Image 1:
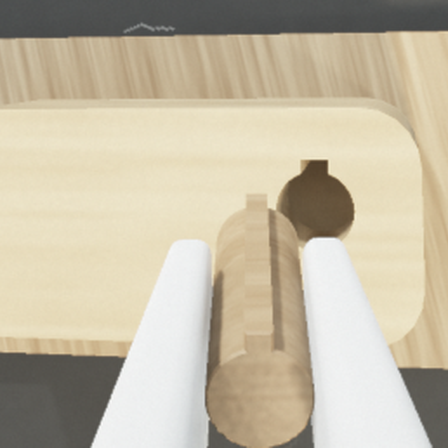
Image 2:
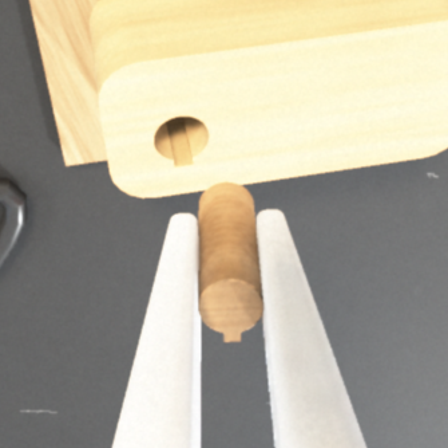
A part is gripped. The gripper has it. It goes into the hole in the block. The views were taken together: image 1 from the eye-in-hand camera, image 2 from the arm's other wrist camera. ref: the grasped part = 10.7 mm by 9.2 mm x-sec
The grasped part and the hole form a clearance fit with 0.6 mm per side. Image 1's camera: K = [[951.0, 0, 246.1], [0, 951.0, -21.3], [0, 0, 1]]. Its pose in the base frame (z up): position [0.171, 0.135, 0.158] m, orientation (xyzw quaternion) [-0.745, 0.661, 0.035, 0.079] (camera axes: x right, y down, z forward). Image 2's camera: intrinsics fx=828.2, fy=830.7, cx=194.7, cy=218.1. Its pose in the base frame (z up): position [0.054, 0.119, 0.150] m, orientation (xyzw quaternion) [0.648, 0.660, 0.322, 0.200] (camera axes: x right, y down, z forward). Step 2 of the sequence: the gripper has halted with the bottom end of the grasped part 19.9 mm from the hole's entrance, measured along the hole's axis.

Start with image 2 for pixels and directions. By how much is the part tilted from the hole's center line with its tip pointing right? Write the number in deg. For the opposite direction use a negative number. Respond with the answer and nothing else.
6
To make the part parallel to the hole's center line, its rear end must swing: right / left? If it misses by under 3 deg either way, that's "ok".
right
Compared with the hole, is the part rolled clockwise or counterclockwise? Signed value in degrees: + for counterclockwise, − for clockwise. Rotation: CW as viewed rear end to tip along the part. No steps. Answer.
-1
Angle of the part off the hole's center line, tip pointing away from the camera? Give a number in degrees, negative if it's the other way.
15
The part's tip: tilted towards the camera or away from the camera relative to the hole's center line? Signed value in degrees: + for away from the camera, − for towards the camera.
15
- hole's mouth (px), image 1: [315, 210]
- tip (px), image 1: [257, 244]
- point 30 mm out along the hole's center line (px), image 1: [290, 260]
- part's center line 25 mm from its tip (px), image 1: [259, 372]
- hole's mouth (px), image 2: [181, 138]
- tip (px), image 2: [226, 205]
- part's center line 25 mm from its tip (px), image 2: [230, 291]
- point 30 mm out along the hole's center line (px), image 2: [207, 254]
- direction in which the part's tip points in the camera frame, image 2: [0.01, -0.50, 0.87]
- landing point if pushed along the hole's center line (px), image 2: [207, 133]
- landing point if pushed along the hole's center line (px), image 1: [278, 213]
